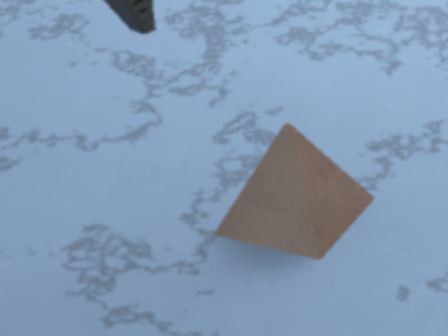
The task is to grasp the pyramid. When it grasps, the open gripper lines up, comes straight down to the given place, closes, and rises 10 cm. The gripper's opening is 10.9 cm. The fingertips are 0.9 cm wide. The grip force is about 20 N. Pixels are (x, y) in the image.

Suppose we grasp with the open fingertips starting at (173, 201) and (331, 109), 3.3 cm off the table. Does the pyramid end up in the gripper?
No
